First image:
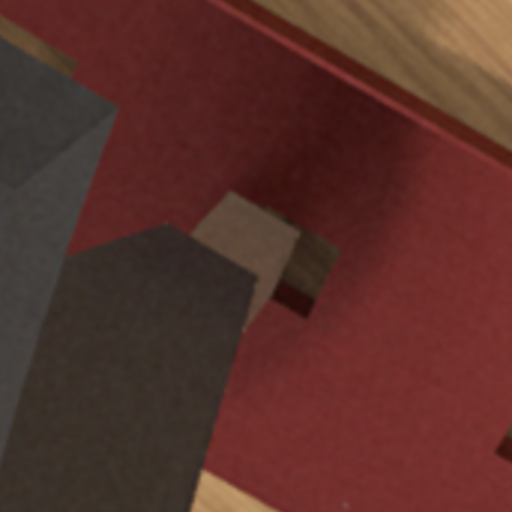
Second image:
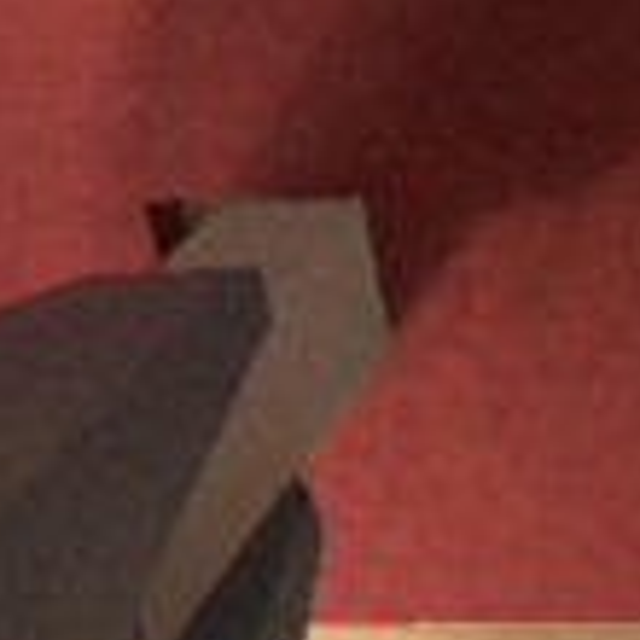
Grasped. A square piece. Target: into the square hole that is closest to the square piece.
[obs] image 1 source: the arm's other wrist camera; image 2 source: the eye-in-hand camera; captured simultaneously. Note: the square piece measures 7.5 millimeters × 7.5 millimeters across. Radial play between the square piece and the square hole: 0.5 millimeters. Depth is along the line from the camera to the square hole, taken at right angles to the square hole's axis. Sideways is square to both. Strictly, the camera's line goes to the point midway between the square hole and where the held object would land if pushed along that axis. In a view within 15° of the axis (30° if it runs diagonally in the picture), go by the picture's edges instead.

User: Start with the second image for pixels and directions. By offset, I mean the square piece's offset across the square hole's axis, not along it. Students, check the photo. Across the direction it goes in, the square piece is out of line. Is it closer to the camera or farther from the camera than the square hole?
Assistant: Closer
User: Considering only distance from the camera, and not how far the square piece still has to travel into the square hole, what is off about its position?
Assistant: It is too close to the camera
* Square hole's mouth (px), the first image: (284, 262)
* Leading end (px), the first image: (250, 244)
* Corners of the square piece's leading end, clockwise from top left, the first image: (230, 191), (300, 232), (271, 295), (202, 255)
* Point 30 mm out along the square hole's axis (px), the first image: (150, 440)
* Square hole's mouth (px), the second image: (239, 279)
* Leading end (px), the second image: (304, 277)
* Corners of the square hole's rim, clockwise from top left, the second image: (143, 201), (300, 191), (335, 356), (181, 363)
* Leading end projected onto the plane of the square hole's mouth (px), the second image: (305, 275)
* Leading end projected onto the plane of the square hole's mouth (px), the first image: (251, 243)
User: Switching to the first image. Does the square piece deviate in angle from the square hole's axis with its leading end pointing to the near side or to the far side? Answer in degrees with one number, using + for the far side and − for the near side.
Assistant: 0
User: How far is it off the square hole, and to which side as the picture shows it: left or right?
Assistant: 3.5 mm to the left
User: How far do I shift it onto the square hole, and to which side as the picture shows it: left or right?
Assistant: 3.5 mm to the right
